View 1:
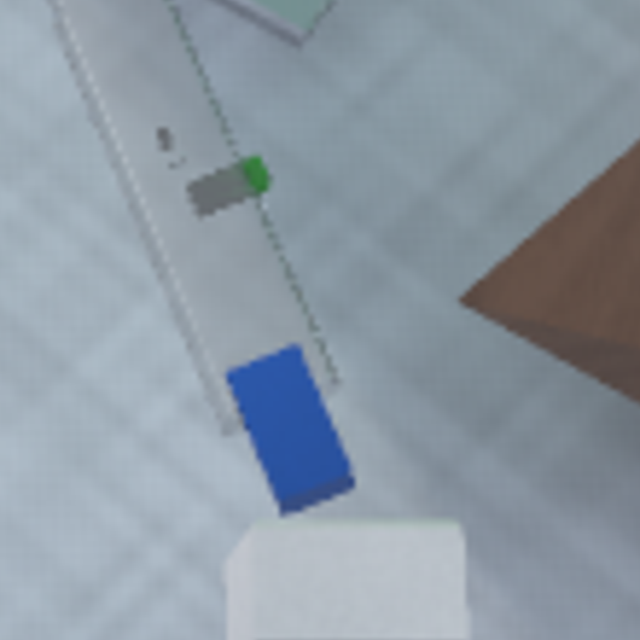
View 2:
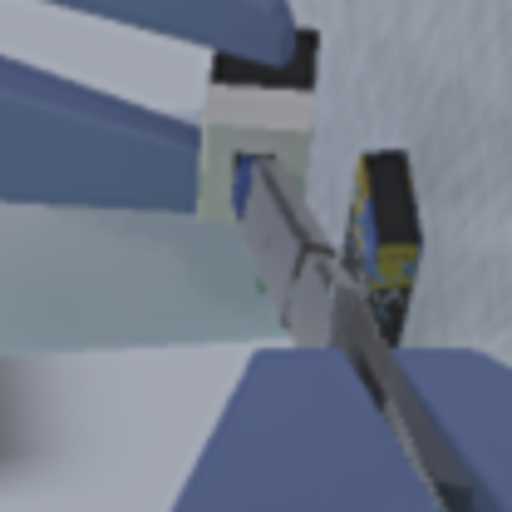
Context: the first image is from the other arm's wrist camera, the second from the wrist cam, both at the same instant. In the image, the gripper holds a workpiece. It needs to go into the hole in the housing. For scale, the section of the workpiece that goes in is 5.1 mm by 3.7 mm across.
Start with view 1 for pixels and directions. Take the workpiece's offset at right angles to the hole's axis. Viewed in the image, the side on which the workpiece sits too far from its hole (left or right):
Left
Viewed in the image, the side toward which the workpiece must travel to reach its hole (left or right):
Right
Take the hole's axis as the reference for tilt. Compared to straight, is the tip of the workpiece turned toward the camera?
Yes
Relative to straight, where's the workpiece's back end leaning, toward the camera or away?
It's leaning away from the camera.
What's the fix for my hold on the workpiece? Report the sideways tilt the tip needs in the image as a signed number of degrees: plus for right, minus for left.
-20°
